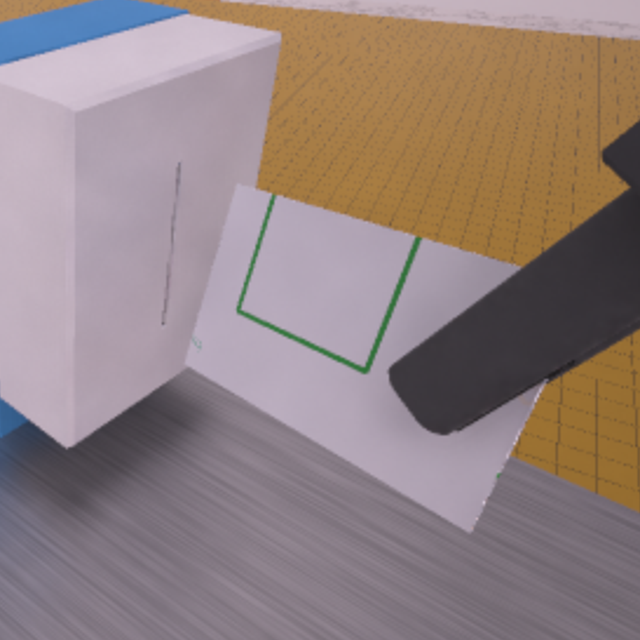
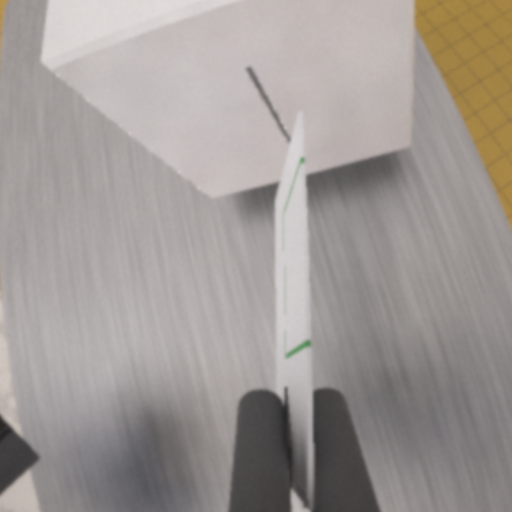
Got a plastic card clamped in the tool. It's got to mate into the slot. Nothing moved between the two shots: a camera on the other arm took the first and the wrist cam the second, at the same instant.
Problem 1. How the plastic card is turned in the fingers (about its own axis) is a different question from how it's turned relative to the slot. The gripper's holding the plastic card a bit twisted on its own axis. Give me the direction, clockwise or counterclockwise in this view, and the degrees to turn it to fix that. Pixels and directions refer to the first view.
Counterclockwise, 5°
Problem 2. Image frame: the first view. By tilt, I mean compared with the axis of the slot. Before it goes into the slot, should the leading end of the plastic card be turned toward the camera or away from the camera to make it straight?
toward
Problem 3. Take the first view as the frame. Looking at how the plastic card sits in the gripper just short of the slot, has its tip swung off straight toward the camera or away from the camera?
Its tip has swung 11° away from the camera.
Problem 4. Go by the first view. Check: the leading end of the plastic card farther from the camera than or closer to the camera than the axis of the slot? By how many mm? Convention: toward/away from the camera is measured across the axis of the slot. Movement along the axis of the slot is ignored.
1.7 mm farther
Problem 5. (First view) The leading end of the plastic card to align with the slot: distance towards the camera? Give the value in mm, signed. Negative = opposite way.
1.7
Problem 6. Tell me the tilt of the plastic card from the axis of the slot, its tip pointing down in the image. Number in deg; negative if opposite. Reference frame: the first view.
1
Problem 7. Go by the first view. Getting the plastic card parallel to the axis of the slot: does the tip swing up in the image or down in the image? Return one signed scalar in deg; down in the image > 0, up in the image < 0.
-1
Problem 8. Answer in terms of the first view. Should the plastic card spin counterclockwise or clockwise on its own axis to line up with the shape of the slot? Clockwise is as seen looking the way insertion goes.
counterclockwise
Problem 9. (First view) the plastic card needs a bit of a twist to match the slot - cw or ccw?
ccw
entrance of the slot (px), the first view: (171, 251)
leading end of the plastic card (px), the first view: (209, 277)
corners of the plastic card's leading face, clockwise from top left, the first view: (234, 188), (237, 188), (187, 359), (185, 359)
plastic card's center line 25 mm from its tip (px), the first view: (279, 308)
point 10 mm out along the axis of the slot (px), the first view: (198, 263)
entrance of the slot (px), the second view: (274, 115)
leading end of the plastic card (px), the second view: (286, 164)
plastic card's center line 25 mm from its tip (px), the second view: (288, 249)
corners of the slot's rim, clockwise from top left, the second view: (245, 70), (251, 69), (295, 148), (291, 149)
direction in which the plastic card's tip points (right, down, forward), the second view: [0.00, -0.86, 0.50]
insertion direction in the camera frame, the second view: [-0.17, -0.89, 0.43]
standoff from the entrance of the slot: 14.4 mm
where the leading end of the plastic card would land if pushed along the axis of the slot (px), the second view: (277, 119)
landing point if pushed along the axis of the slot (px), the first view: (171, 259)
